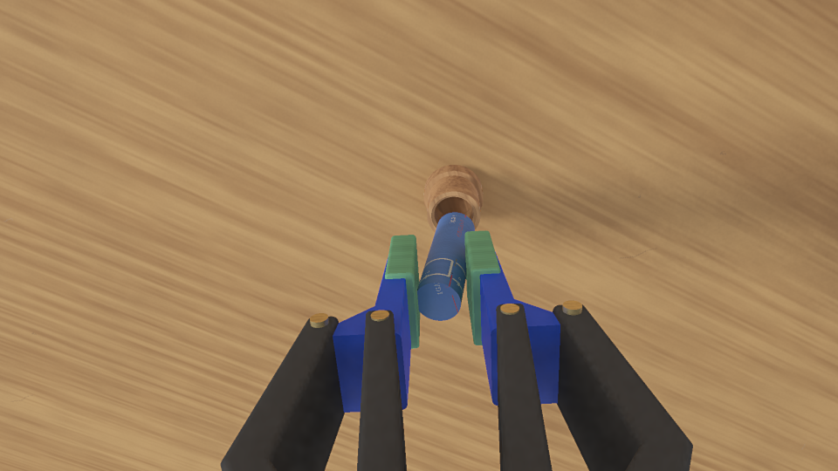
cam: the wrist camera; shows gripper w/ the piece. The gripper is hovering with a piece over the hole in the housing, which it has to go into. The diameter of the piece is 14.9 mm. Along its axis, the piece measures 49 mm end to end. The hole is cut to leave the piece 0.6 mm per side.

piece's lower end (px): (455, 229)
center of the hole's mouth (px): (453, 215)
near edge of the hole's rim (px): (453, 198)
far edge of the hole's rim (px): (454, 233)
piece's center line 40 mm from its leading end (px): (441, 286)
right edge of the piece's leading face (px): (474, 229)
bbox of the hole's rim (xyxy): [434, 198, 473, 232]
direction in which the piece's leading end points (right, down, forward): [0.18, -0.49, 0.86]
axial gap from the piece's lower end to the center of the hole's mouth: 8.4 mm
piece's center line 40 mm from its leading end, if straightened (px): (457, 287)
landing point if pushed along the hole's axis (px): (455, 219)
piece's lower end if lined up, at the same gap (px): (454, 225)
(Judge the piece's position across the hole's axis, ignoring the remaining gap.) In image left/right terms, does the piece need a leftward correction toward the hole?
Yes
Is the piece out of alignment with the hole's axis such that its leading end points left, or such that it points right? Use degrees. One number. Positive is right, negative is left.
+7.6
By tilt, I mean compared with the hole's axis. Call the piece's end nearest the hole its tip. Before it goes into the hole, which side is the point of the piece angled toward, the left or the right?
It's angled toward the right.
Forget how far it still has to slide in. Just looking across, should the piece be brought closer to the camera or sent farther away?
closer
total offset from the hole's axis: 1.7 mm
